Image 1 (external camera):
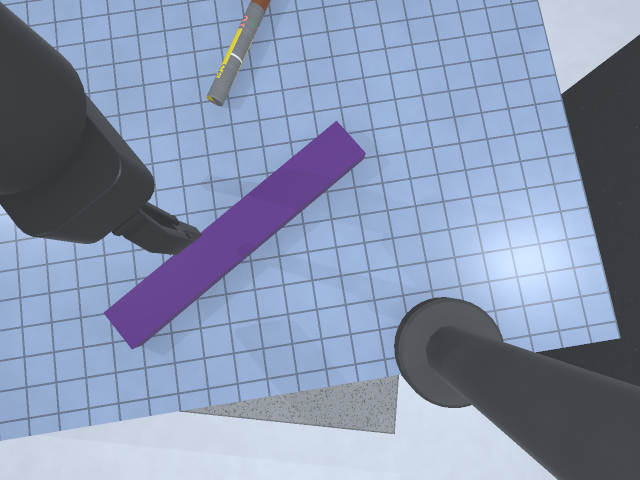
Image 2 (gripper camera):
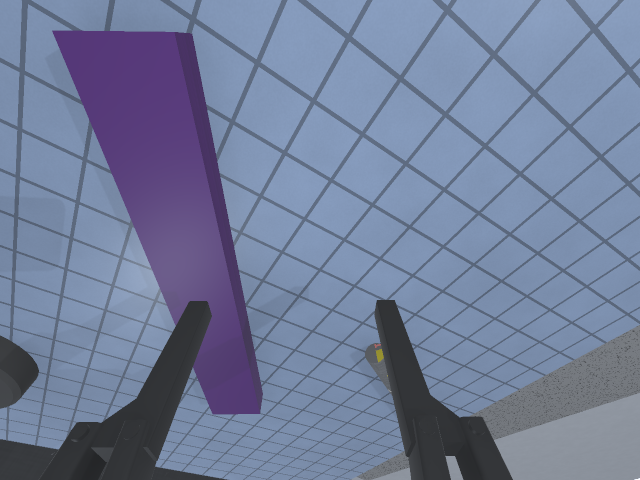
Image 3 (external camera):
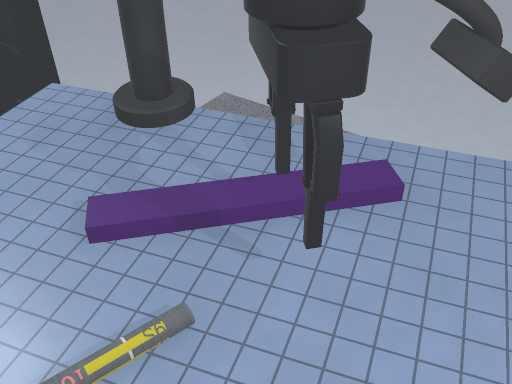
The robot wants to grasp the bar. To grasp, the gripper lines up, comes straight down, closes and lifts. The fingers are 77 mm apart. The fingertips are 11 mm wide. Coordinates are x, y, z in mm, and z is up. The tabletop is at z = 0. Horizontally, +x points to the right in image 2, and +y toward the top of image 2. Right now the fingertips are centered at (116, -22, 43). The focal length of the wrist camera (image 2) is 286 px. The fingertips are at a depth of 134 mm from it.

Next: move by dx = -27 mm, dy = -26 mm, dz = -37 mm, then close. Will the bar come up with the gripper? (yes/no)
no

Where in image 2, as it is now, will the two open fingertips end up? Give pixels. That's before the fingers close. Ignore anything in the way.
(193, 293) and (317, 292)

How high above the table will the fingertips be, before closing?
6 mm
